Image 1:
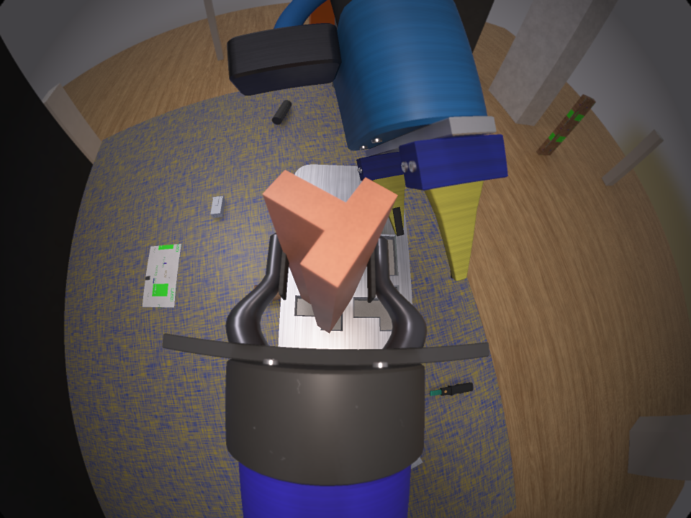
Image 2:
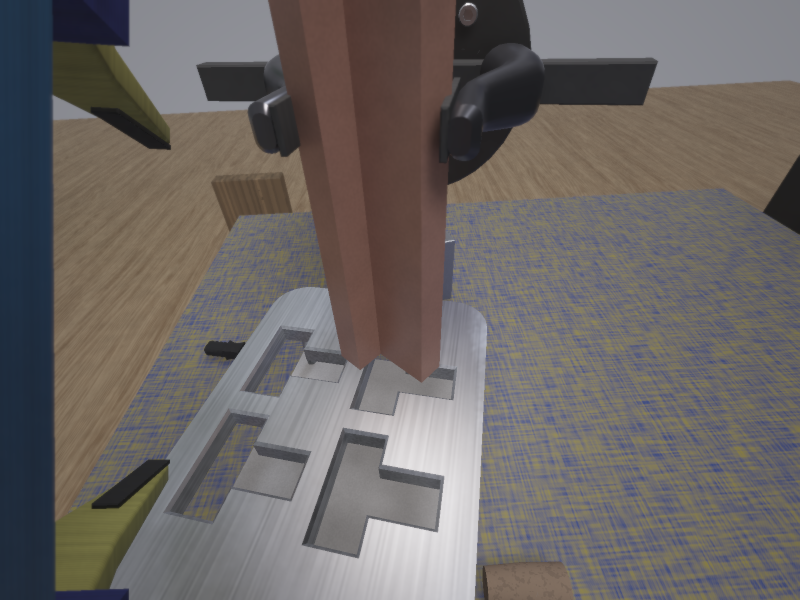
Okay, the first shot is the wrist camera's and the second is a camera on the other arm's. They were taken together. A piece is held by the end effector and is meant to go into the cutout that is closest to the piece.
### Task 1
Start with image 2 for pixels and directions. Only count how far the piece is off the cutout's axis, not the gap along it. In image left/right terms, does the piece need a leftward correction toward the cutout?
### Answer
No

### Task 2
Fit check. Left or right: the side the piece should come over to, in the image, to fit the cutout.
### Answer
Right

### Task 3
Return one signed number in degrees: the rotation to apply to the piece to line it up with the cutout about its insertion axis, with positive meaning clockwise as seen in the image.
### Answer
-31.4

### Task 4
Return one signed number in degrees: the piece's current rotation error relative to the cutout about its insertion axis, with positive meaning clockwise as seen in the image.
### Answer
31.4

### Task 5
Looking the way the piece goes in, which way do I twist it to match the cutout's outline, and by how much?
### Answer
Counterclockwise, 31.4°

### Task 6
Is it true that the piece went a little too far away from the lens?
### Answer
Yes

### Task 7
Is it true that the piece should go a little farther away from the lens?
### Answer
No
